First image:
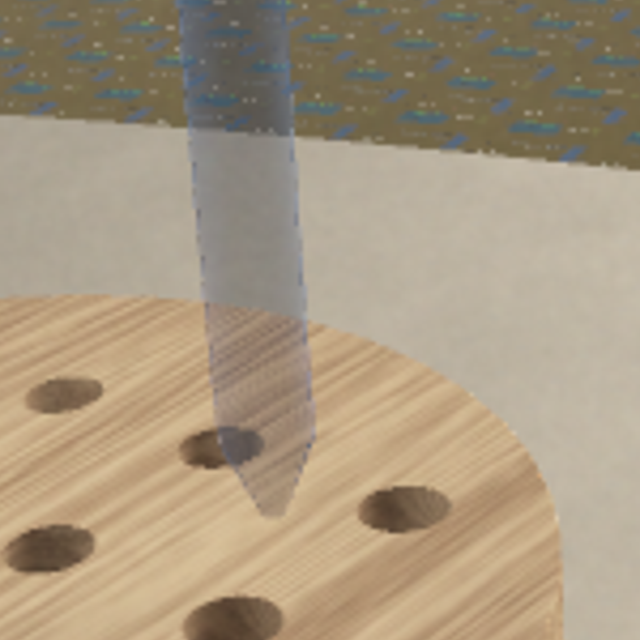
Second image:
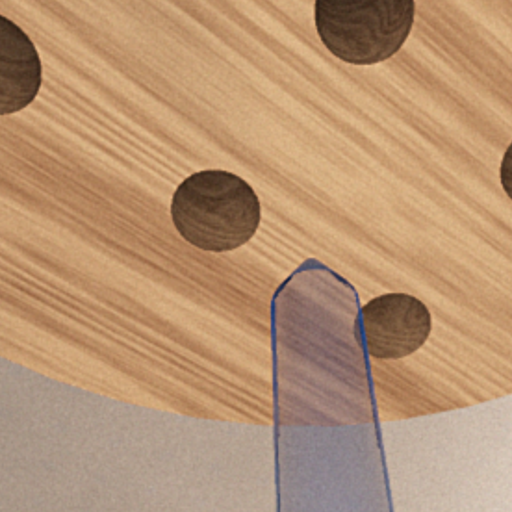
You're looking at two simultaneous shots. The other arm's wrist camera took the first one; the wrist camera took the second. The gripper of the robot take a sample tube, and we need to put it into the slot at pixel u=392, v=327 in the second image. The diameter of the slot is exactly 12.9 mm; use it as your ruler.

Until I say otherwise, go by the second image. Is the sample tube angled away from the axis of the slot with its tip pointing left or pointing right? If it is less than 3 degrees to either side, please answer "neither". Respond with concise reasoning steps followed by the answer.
Tip at (311, 267)
30 mm back along its center line: (323, 397)
If it were straight, that would be at (327, 394)
The difference has a component of 4.2 px left
At about 8.42 px/mm, that's 4.2 / 8.42 = 0.5 mm
Its rear end leans asin(0.5 / 30) = 1° that way, so its tip points right
Answer: neither
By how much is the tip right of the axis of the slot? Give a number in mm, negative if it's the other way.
-10.5
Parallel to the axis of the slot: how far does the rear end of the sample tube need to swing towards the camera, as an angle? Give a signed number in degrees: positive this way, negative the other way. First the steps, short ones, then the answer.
Tip at (311, 267)
30 mm back along its center line: (323, 397)
If it were straight, that would be at (327, 394)
The difference has a component of 1.9 px farther from the camera
At about 6.68 px/mm, that's 1.9 / 6.68 = 0.3 mm
Its rear end leans asin(0.3 / 30) = 1° that way, so its tip points closer to the camera
Answer: 1
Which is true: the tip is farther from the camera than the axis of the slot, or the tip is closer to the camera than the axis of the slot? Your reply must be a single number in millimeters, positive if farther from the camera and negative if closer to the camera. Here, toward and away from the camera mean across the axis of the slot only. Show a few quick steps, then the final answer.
The second image: tip at (311, 267), slot at (392, 327)
The first image: tip at (273, 513), slot at (403, 508)
Let g be the gap along the axis, d the offset away from the second image's camera, and s the offset to the right in the second image
s ≈ -10.5 mm
In the second image it looks -11.0 mm out along the axis: 0.56 g + 0.82 d + 0.05 s = -11.0
In the first image it looks 0.7 mm out along the axis: 0.87 g + 0.06 d + 0.48 s = 0.7
Solving: g = 7.8 mm, d = -18.1 mm
Answer: -18.1
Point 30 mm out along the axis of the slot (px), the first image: (389, 303)
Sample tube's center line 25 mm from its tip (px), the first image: (257, 334)
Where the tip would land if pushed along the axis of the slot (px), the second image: (308, 240)
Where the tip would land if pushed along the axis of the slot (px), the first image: (279, 566)
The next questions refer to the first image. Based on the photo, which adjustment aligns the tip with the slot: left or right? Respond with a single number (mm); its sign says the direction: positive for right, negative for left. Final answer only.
17.0
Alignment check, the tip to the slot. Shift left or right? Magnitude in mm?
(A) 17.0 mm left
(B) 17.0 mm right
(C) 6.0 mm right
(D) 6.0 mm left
B
